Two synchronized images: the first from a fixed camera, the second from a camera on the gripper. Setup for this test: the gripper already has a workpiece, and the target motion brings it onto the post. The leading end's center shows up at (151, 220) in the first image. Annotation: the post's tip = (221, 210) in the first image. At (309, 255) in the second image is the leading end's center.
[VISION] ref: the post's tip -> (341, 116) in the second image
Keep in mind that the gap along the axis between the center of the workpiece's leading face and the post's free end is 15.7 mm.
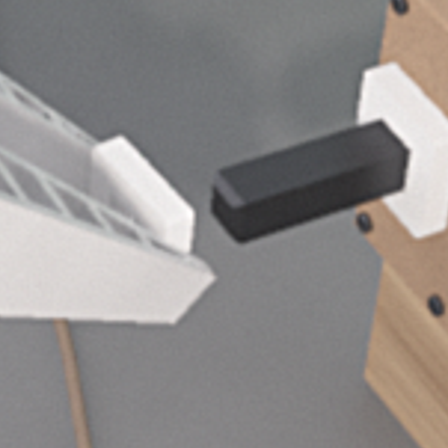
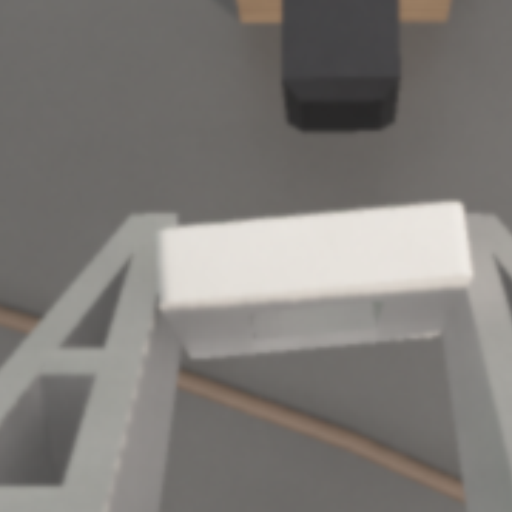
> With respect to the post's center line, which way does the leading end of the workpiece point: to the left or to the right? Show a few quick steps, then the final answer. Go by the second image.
Leading end at (309, 255)
10 mm back along its center line: (318, 348)
If it were straight, that would be at (309, 348)
The difference has a component of 9.3 px to the right
At about 9.7 px/mm, that's 9.3 / 9.7 = 1.0 mm
Its rear end leans asin(1.0 / 10) = 6° that way, so its leading end points to the left
So: left
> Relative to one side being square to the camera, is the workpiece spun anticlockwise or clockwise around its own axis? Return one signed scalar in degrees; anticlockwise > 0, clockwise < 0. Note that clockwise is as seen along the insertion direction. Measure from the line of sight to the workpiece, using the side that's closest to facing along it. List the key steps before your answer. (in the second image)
Across its leading end, its midline runs from (172, 268) to (445, 242)
Square to the camera, that would run from (172, 268) to (445, 241)
So it's rolled about 1° clockwise
So: -1
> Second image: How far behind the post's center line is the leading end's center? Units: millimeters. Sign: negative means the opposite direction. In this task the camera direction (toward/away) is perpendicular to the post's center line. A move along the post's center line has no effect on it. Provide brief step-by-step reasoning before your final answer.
The second image: leading end at (309, 255), post at (341, 116)
The first image: leading end at (151, 220), post at (221, 210)
Let g be the gap along the axis, d the offset away from the second image's camera, and s the offset to the right in the second image
s ≈ -3.4 mm
In the second image it looks 14.5 mm out along the axis: 0.92 g + 0.38 d + 0.01 s = 14.5
In the first image it looks -2.5 mm across the axis (down is positive): 0.67 d + 0.74 s = -2.5
Solving: g = 15.8 mm, d = 0.0 mm
So: 0.0
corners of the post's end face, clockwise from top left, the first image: (212, 183), (232, 207), (229, 236), (209, 212)
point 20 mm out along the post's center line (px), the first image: (141, 235)
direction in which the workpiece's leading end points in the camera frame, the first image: [0.87, -0.34, 0.35]
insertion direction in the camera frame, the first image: [0.91, -0.29, 0.29]
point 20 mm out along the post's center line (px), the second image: (342, 295)
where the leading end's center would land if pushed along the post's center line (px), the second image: (309, 117)
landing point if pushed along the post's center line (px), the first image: (213, 200)
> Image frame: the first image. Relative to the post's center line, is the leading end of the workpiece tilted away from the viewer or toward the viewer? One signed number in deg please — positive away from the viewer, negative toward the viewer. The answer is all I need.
+4
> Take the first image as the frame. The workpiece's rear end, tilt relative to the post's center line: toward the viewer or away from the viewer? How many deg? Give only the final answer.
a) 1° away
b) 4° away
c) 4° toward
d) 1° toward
c
